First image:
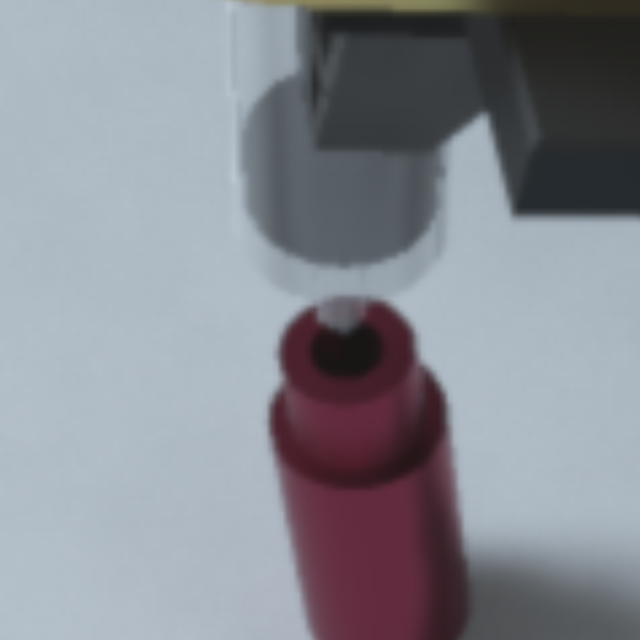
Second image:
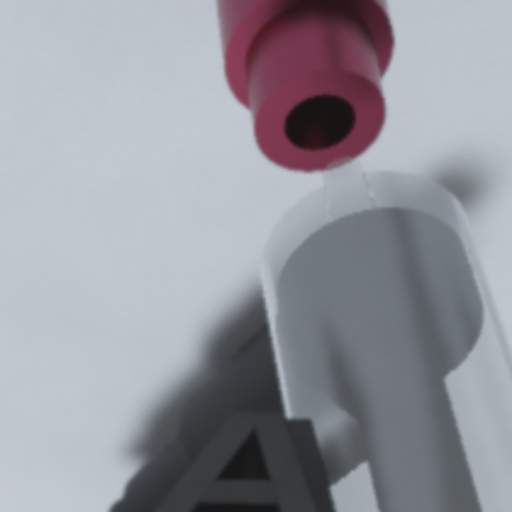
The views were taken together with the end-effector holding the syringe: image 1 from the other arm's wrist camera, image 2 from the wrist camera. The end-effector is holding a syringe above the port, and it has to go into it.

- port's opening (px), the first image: (347, 349)
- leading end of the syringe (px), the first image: (340, 313)
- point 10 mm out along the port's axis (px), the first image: (335, 272)
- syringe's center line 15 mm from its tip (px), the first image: (341, 189)
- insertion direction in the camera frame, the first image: [0.02, 0.47, 0.88]
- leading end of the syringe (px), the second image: (343, 174)
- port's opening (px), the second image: (319, 123)
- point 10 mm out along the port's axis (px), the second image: (332, 201)
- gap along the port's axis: 6.5 mm
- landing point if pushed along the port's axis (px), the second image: (334, 124)
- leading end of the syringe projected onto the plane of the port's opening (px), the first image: (348, 362)
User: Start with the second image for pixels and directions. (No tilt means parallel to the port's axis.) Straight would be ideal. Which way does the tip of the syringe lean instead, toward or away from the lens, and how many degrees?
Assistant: Away from the lens, 6°
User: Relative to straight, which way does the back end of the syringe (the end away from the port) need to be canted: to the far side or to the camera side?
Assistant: Far side
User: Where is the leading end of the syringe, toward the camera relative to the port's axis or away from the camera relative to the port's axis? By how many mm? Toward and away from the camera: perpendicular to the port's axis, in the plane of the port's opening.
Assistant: away, 0.6 mm
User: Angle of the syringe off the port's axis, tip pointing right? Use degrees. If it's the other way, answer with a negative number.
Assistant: -3
